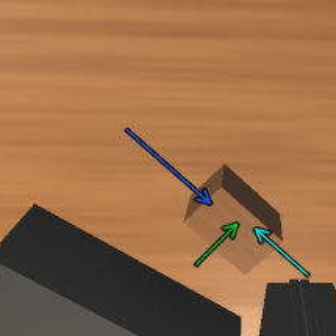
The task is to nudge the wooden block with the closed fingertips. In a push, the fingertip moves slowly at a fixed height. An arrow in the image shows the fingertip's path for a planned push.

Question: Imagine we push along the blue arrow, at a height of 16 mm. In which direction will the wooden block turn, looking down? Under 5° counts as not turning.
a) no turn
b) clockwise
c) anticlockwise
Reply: a
